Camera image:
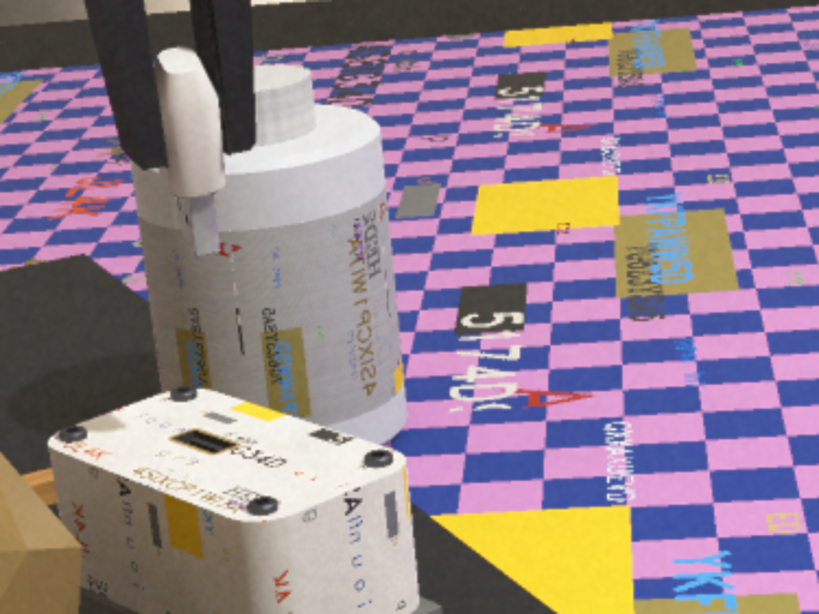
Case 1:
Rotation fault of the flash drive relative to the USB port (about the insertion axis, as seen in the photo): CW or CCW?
CW
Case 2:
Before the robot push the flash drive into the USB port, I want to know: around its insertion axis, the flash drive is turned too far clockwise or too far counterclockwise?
Too far clockwise
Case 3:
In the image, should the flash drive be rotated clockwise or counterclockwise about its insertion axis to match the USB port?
counterclockwise
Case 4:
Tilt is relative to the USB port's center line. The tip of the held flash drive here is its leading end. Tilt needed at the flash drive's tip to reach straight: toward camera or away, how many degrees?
Toward, 17°
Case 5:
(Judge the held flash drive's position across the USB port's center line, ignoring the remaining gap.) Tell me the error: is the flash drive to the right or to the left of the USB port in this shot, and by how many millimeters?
To the right, 3.7 millimeters
